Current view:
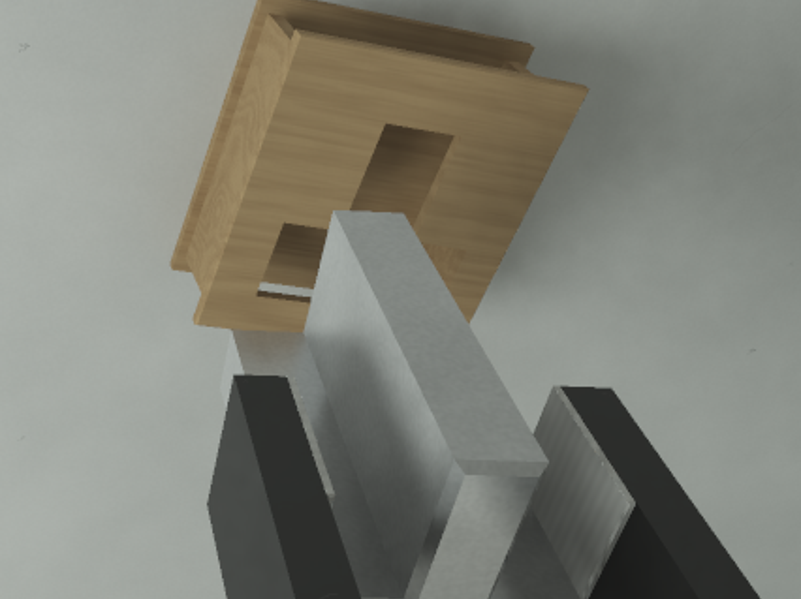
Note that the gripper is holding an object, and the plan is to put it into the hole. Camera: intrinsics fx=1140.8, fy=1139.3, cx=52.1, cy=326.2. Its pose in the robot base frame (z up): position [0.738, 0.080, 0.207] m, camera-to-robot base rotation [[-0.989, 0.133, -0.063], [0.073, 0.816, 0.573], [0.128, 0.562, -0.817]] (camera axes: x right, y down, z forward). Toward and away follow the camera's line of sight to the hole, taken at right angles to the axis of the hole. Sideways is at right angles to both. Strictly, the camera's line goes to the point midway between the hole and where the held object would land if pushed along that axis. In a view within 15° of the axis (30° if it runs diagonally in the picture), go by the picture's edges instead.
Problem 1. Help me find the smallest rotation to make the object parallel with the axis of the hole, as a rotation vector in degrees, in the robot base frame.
[0, -5, 0]

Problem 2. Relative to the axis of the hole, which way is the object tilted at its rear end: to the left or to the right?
Left

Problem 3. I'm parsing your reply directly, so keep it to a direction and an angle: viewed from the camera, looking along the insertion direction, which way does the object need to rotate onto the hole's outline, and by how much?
clockwise 9°

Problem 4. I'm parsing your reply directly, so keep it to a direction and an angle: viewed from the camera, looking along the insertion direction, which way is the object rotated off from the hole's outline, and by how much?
counterclockwise 9°

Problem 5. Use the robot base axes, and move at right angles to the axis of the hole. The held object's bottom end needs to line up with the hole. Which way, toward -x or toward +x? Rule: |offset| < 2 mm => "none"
-x

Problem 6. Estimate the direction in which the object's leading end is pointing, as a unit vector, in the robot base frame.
[-0.09, 0.00, -1.00]

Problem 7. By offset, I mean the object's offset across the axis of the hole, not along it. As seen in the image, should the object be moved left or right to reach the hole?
Right

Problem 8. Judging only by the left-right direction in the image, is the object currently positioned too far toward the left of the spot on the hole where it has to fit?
Yes

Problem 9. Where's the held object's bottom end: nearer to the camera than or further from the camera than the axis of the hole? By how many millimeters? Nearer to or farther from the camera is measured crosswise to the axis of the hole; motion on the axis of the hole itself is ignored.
Nearer, 19 mm

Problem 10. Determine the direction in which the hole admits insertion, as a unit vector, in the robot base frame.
[0.00, 0.00, -1.00]

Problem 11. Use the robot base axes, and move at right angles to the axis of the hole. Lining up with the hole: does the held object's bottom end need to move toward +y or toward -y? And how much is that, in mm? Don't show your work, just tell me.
+y, 9 mm
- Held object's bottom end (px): (341, 301)
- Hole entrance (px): (383, 223)
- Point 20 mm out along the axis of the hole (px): (424, 277)
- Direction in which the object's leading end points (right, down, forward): [-0.04, -0.57, 0.82]
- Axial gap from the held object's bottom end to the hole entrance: 36 mm
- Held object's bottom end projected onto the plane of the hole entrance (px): (277, 197)
